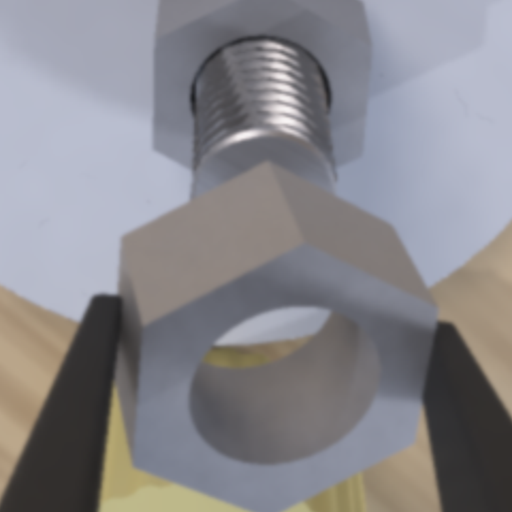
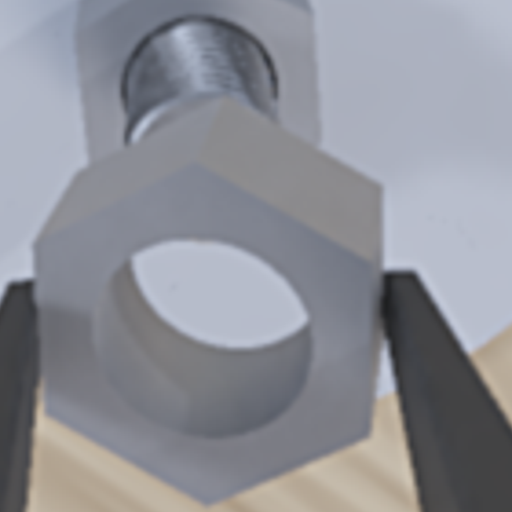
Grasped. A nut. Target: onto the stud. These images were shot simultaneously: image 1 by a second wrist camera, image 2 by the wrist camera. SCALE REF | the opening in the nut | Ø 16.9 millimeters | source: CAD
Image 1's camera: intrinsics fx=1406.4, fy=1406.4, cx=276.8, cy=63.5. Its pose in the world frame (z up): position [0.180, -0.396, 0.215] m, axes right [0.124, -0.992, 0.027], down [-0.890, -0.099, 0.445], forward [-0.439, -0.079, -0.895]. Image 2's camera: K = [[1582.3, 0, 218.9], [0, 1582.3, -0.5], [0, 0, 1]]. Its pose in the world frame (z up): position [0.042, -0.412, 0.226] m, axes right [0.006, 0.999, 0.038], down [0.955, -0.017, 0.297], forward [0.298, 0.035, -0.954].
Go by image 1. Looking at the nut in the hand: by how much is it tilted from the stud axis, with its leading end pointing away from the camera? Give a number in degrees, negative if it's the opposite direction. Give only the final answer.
-1
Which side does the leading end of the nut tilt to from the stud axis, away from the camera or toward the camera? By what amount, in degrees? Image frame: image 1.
toward, 1 degree
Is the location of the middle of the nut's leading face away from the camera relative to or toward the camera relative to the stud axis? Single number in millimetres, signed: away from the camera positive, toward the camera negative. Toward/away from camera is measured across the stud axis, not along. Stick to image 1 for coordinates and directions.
-0.3
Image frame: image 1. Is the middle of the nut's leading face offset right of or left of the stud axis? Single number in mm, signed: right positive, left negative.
-1.5
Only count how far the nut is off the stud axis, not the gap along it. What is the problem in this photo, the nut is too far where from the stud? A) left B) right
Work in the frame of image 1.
A
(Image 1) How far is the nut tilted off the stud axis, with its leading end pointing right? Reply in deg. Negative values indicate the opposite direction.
-12
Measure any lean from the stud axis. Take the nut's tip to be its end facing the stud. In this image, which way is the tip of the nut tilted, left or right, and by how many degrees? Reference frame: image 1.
Left, 12 degrees
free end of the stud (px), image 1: [264, 195]
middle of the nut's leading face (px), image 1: [251, 295]
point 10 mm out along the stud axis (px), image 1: [266, 248]
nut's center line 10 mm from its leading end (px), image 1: [276, 361]
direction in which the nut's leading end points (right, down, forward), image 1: [-0.23, -0.44, 0.87]
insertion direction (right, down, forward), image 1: [-0.03, -0.45, 0.89]
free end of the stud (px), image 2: [205, 171]
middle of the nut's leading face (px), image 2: [230, 258]
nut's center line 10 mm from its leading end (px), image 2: [209, 317]
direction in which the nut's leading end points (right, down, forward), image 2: [0.17, -0.31, 0.94]
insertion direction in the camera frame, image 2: [-0.04, -0.30, 0.95]
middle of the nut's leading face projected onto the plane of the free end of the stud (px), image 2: [221, 171]
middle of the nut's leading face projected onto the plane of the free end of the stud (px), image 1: [250, 193]
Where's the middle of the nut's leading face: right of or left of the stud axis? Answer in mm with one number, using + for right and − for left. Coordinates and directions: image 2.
+1.5
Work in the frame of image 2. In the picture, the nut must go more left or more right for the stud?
More left
